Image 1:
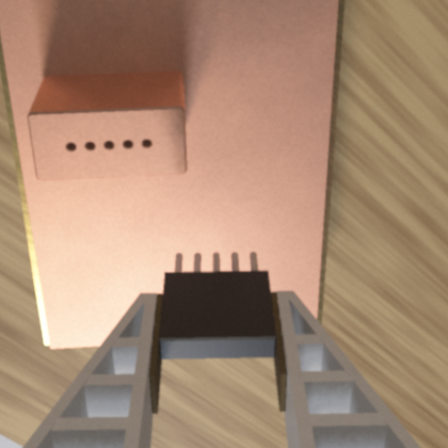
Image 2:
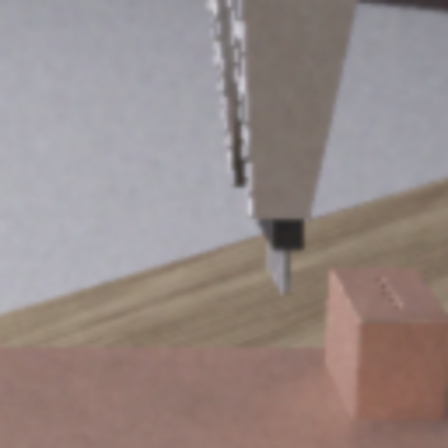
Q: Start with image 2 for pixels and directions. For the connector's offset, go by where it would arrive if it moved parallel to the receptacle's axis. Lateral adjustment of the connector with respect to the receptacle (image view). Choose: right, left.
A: Right

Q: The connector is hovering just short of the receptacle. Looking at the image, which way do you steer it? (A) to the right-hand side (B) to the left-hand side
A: A

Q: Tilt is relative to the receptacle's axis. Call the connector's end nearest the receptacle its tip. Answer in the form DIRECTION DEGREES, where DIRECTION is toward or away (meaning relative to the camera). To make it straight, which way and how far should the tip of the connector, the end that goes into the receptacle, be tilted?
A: away 3.0

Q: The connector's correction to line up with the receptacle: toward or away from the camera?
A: Away
